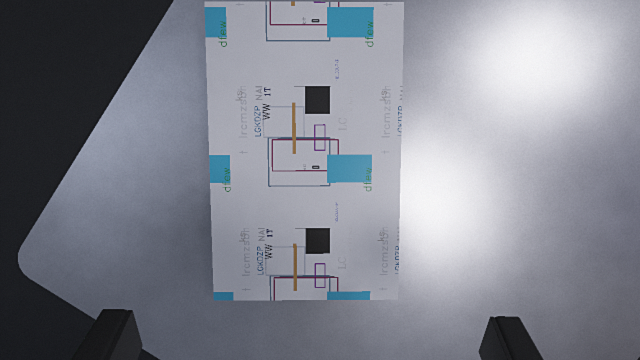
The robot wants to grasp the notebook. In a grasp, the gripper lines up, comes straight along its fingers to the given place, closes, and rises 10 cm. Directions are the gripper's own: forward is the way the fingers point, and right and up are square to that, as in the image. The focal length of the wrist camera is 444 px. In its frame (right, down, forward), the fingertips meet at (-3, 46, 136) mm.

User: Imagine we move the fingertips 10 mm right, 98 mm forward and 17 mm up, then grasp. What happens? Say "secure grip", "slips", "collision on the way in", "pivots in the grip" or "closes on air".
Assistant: collision on the way in

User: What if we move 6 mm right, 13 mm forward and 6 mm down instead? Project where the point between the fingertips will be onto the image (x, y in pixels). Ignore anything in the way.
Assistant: (330, 312)

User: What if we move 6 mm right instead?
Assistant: (330, 331)
